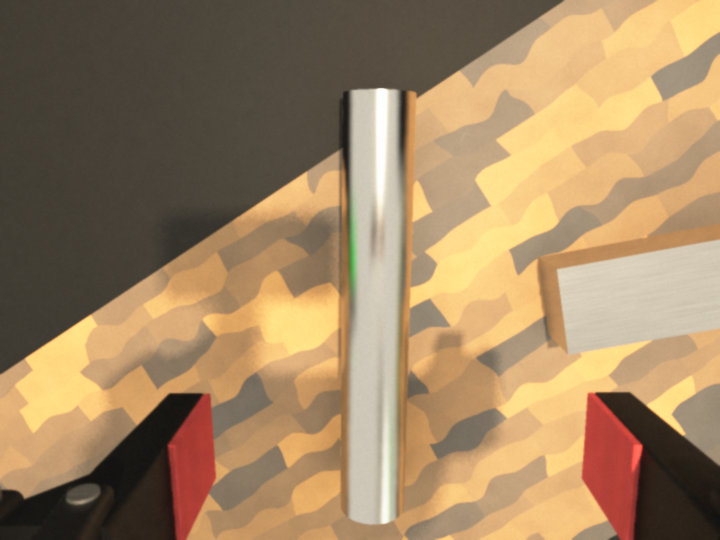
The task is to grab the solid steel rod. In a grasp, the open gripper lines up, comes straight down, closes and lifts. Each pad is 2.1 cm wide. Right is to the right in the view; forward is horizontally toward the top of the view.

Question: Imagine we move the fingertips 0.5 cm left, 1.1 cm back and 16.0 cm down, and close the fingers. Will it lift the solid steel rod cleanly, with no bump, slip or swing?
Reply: Yes.

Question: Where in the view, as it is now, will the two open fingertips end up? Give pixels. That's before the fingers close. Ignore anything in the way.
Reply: (291, 302) and (458, 301)

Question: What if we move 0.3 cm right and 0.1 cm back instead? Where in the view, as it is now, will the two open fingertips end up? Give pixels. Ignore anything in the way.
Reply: (226, 440) and (596, 439)

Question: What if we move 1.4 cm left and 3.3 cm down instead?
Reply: (196, 379) and (491, 378)

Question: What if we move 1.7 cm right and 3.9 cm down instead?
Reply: (306, 373) and (594, 372)

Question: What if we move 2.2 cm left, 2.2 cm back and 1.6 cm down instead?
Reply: (151, 484) and (469, 484)

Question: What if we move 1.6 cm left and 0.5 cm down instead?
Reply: (151, 425) and (506, 425)

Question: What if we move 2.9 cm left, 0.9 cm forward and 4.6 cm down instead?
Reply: (158, 335) and (434, 334)

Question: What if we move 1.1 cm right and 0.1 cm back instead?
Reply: (261, 439) and (632, 439)
